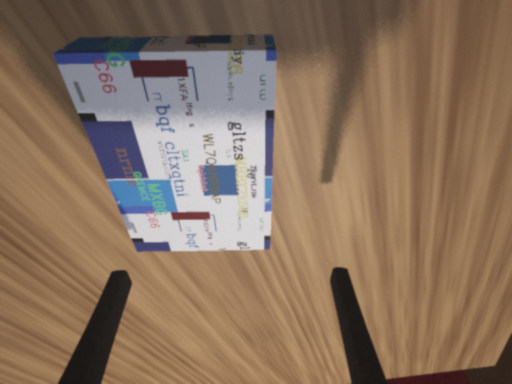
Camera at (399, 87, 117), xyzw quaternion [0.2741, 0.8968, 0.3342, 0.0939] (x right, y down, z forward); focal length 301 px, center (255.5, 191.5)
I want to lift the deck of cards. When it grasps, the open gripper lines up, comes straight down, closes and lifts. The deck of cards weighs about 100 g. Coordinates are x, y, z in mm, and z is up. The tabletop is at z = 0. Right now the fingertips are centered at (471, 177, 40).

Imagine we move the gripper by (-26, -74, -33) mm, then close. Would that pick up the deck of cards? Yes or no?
Yes

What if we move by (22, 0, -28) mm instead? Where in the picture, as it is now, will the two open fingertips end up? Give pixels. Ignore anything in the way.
(116, 245) and (282, 243)

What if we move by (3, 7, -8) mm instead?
(141, 271) and (328, 268)

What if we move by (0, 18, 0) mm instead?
(159, 294) and (346, 292)
